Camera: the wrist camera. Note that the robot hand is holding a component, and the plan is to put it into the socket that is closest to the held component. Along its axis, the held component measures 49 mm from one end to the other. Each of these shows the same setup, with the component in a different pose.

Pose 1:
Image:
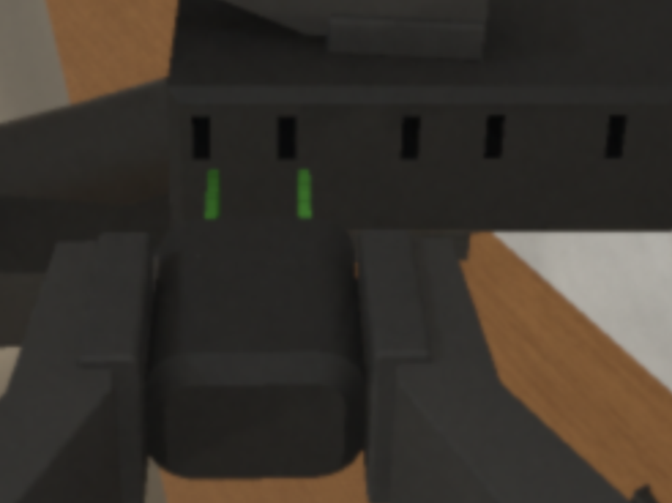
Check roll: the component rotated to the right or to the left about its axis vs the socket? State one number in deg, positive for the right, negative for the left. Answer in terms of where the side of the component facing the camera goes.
0
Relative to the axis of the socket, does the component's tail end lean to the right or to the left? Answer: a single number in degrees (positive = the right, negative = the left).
0
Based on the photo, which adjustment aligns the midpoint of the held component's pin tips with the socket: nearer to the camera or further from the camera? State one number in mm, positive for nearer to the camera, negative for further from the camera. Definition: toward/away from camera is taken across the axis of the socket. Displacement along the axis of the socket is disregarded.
+2
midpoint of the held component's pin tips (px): (258, 186)
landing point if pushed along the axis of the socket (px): (259, 147)
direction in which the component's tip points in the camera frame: [-0.05, -0.49, 0.87]

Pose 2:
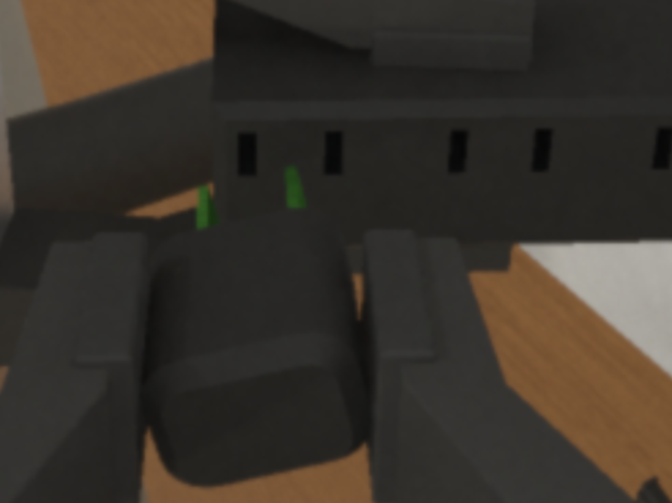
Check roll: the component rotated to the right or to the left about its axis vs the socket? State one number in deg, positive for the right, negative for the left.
-14
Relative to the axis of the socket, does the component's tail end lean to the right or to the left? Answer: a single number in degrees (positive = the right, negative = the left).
0
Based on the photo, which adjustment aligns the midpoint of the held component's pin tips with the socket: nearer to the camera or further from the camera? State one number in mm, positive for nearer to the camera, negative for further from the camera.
+2
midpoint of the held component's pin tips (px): (252, 193)
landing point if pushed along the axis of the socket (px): (251, 166)
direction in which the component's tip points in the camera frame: [-0.08, -0.45, 0.89]

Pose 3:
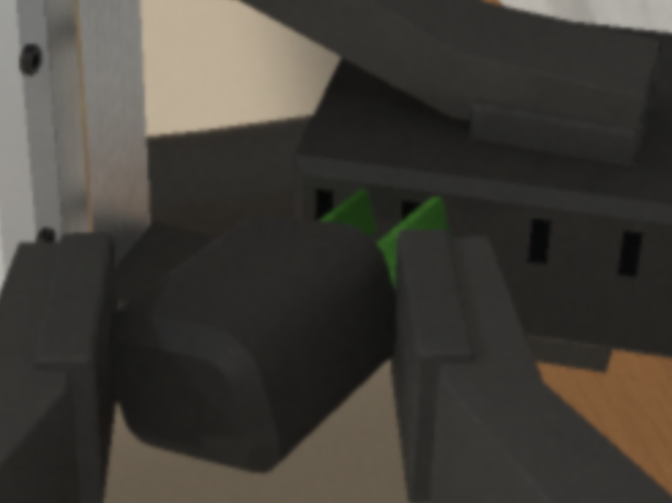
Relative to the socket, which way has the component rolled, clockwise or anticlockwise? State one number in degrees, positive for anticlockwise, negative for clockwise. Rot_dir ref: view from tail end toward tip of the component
+17
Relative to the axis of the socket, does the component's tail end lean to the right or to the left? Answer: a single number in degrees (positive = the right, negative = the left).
-22
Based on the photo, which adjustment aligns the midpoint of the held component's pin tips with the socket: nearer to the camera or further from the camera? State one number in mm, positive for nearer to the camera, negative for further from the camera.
-5
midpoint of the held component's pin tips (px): (405, 212)
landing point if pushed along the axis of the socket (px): (409, 199)
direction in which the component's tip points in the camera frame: [0.57, -0.37, 0.74]

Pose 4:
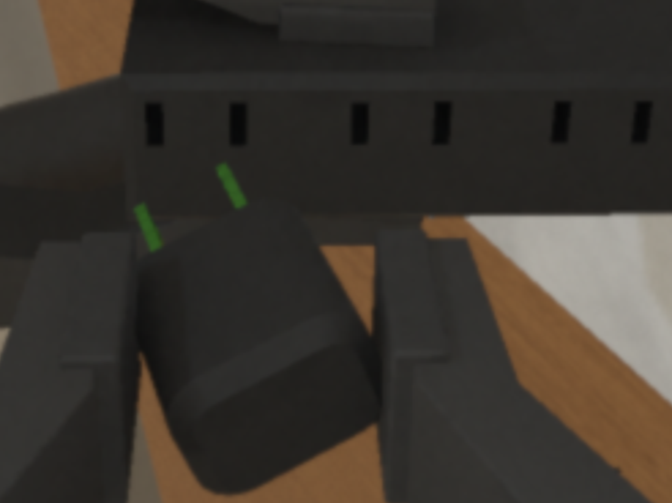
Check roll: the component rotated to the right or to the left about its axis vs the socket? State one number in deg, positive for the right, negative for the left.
-21
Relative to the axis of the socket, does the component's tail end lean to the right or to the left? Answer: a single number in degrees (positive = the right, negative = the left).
+16
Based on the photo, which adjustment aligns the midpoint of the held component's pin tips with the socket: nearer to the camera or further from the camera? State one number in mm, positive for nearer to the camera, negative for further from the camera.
+3
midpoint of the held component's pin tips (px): (187, 200)
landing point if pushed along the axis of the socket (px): (192, 138)
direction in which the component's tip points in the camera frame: [-0.34, -0.42, 0.84]

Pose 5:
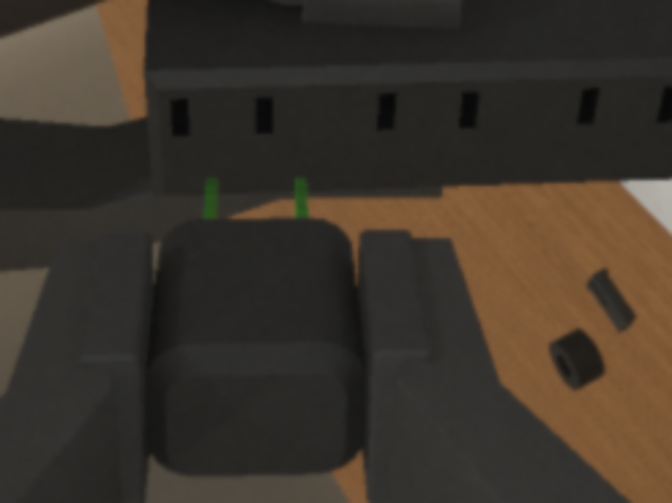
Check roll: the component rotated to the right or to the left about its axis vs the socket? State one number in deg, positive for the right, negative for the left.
+1
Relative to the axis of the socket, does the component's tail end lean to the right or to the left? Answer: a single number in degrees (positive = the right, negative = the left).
-1
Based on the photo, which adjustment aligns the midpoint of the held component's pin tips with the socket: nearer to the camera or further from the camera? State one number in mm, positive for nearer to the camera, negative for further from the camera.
+1
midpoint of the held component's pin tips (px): (256, 194)
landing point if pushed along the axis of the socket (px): (253, 121)
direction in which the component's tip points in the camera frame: [-0.07, -0.44, 0.90]

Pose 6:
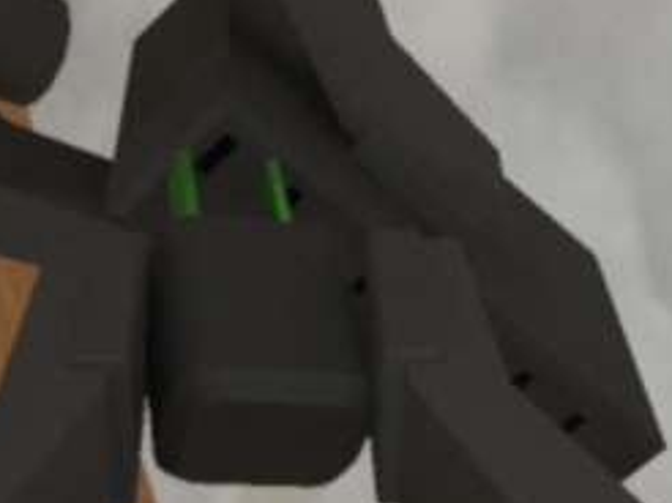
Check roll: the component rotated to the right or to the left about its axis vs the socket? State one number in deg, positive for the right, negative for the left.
-30
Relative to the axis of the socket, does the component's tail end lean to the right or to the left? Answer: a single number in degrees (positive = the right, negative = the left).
+8
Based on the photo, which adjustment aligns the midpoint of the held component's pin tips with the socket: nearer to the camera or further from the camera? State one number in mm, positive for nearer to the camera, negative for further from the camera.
-3
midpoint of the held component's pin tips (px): (223, 169)
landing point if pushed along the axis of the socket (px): (223, 164)
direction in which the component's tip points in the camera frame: [-0.19, -0.58, 0.80]

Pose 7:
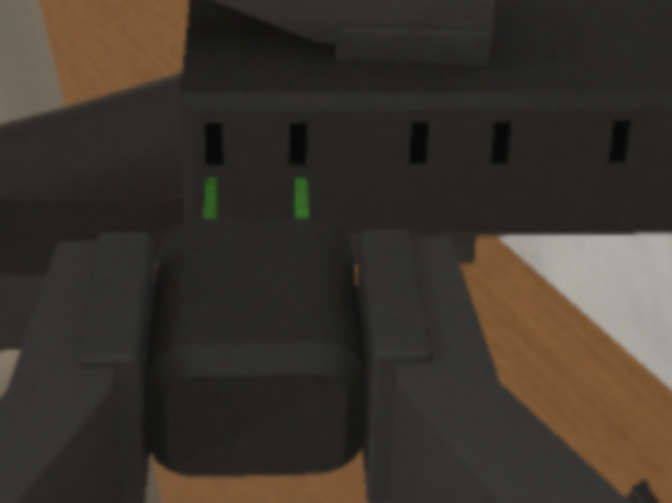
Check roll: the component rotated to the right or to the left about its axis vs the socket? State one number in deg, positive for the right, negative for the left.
0
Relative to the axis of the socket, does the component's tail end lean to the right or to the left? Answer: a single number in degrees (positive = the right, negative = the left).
0
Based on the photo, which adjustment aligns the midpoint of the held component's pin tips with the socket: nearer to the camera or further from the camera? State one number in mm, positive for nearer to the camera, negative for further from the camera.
0
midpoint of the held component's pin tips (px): (256, 194)
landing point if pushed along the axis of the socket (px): (256, 144)
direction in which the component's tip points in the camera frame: [-0.07, -0.44, 0.90]

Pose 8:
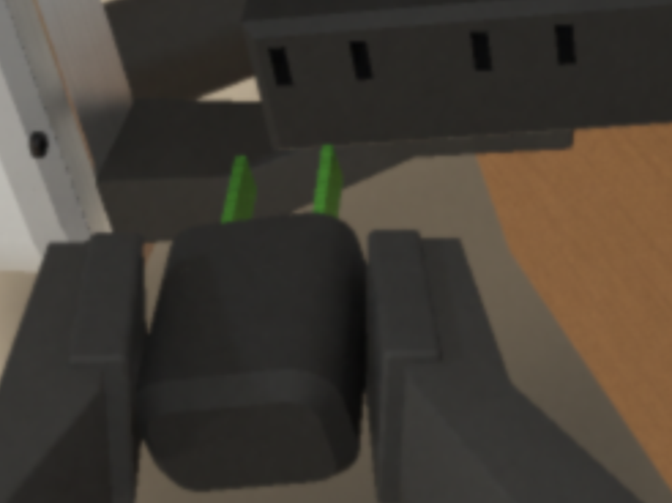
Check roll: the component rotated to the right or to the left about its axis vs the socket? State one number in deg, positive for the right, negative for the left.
-4
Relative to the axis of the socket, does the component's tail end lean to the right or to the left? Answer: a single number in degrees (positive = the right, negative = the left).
+1
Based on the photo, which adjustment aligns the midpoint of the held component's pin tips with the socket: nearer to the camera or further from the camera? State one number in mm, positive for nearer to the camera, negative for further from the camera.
0
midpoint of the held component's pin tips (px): (289, 165)
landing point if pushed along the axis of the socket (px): (308, 63)
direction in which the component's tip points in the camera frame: [0.07, -0.60, 0.80]
